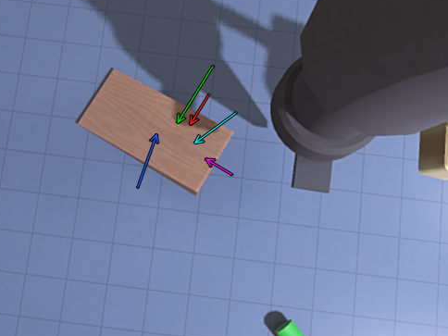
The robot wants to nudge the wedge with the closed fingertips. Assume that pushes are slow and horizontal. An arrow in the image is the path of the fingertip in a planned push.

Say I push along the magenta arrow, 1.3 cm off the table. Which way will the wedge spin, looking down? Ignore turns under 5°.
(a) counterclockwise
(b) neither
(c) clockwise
b
